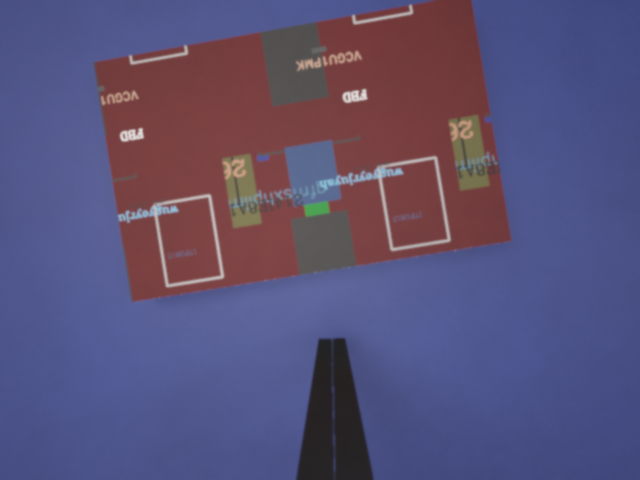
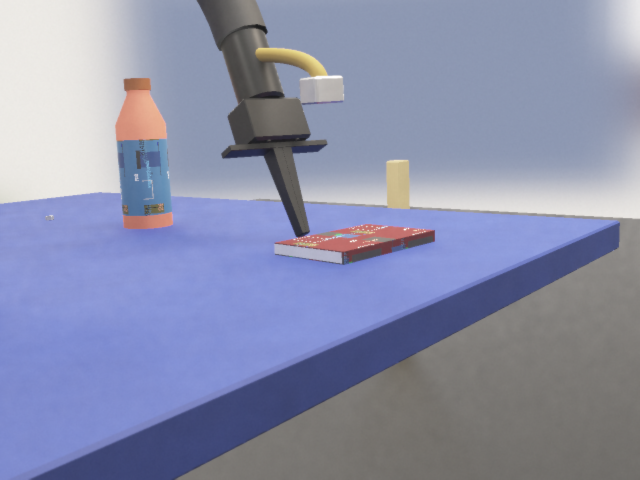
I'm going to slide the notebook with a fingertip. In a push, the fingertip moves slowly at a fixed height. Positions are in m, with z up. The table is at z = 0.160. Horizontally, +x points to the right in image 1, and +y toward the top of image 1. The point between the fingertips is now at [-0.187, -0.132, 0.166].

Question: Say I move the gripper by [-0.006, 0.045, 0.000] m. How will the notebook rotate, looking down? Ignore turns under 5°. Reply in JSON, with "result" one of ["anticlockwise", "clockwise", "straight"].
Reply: {"result": "straight"}
